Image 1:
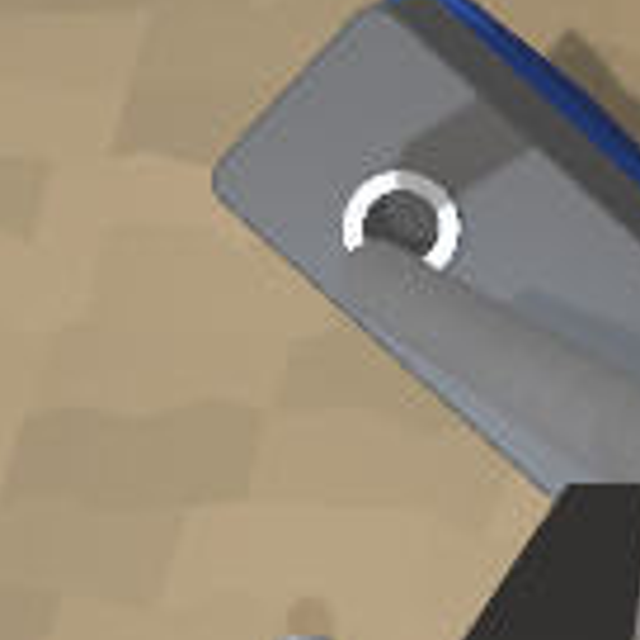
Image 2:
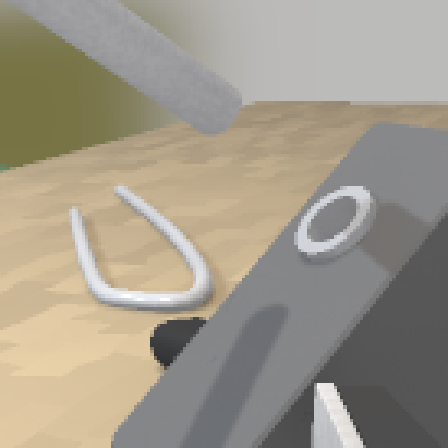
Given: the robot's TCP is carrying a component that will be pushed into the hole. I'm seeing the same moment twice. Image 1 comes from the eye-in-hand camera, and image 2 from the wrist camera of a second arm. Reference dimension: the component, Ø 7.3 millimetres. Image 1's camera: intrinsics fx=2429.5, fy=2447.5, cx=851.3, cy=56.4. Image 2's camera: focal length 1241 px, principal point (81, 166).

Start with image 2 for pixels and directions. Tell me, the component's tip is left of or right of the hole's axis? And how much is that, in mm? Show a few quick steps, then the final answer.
Tip at (219, 110), hole at (332, 218)
Gap along the axis ≈ 22.7 mm
Pushed straight in, it lands at (319, 224)
Its miss has a component of 12.8 px left
Scale that way ≈ 7.36 px/mm
Offset = 12.8 / 7.36 = 1.7 mm
Answer: 1.7 mm left
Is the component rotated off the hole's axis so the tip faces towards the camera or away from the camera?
Away
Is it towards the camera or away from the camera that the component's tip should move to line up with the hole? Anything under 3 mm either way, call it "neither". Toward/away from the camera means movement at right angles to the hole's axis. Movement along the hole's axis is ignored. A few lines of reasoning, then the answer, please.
Tip at (219, 110), hole at (332, 218)
Gap along the axis ≈ 22.7 mm
Pushed straight in, it lands at (319, 224)
Its miss has a component of 4.3 px away from the camera
Scale that way ≈ 3.77 px/mm
Offset = 4.3 / 3.77 = 1.1 mm
Answer: neither
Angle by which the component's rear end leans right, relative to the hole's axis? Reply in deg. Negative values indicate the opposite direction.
-10
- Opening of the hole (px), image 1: (401, 228)
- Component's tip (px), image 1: (375, 276)
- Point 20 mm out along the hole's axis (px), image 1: (380, 252)
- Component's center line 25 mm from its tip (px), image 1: (441, 317)
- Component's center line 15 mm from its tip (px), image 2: (142, 56)
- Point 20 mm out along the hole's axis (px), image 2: (244, 118)
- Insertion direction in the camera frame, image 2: [0.65, 0.67, 0.36]
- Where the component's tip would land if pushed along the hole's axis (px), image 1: (399, 247)
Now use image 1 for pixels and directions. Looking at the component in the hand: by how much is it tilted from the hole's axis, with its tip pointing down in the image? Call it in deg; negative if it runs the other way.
-1
